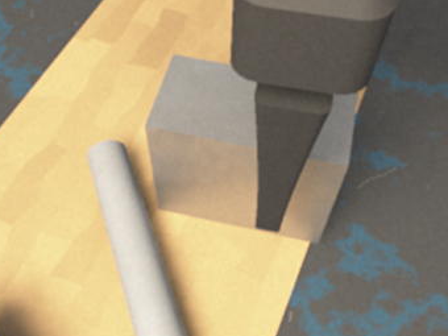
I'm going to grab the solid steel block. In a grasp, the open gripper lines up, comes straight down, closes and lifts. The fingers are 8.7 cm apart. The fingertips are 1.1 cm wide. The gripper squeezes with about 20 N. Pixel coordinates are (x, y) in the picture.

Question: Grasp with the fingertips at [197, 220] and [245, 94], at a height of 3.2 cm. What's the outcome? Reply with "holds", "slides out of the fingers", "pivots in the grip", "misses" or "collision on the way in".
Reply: pivots in the grip
